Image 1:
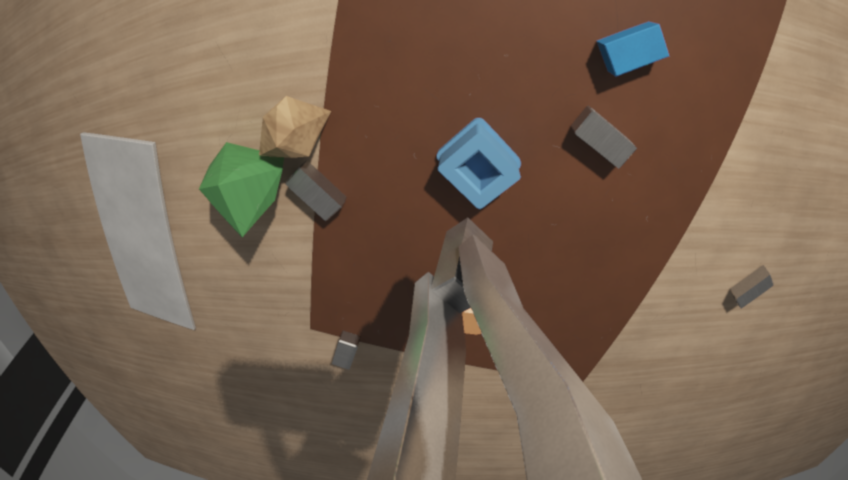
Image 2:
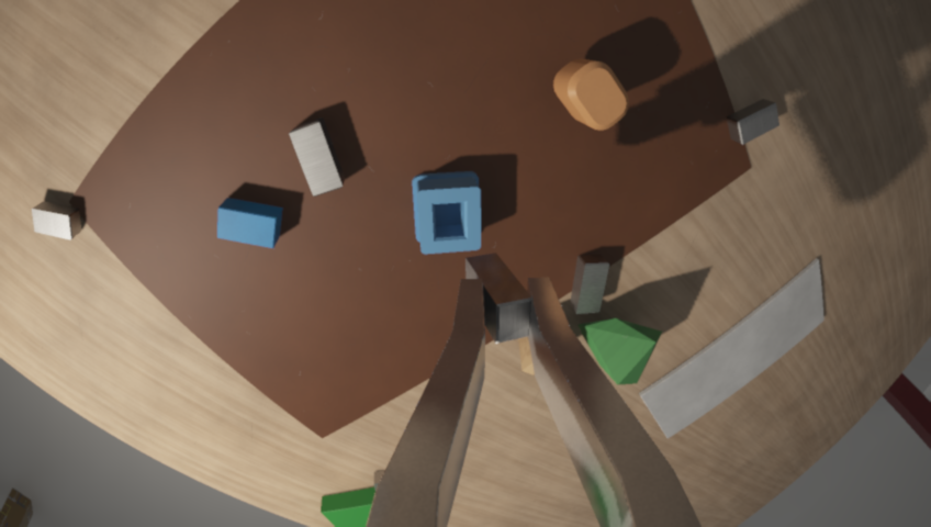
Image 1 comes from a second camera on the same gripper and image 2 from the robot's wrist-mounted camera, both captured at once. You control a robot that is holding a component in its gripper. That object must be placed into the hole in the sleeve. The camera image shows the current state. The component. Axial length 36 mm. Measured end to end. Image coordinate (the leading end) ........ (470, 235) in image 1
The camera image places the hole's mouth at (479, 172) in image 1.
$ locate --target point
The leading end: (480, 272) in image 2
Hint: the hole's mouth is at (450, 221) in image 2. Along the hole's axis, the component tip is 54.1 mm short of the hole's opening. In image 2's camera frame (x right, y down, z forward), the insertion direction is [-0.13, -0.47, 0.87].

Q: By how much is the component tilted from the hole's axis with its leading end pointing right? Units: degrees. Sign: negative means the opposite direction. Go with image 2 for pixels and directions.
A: -9.0
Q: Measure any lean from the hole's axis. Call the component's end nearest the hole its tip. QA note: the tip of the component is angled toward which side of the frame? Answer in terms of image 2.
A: Left
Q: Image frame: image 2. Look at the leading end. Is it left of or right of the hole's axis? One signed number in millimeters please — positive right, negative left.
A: 6.4
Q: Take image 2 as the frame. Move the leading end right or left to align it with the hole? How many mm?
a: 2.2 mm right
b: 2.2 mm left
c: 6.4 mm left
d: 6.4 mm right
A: c
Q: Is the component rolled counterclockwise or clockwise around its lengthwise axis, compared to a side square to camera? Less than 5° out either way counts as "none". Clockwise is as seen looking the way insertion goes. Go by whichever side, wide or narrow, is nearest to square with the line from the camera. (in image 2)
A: Clockwise
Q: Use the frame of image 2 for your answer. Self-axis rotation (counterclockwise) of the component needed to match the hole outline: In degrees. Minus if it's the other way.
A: -0.3
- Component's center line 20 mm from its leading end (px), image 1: (463, 267)
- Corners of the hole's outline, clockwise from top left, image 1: (457, 169), (478, 152), (501, 175), (480, 192)
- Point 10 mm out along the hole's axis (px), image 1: (479, 180)
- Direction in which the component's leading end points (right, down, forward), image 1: [0.21, -0.65, 0.73]
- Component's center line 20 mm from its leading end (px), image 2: (497, 297)
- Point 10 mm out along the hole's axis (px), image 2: (452, 229)
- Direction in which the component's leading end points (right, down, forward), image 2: [-0.29, -0.45, 0.84]
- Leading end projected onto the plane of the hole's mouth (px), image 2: (462, 220)
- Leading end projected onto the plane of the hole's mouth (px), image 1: (471, 180)
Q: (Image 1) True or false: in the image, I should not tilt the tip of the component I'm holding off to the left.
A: False
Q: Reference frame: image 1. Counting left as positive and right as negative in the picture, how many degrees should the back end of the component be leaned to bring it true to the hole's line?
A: -6.8°
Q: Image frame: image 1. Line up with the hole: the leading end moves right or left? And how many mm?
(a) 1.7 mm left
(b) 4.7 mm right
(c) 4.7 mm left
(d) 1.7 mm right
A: b
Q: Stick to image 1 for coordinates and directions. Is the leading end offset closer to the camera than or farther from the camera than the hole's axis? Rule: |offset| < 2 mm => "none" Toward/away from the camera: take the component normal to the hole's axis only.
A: Farther
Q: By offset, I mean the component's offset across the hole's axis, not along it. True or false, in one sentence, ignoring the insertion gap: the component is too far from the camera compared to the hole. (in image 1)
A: True, it is too far from the camera.
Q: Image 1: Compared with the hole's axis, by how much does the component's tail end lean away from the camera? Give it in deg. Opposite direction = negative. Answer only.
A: 6.3
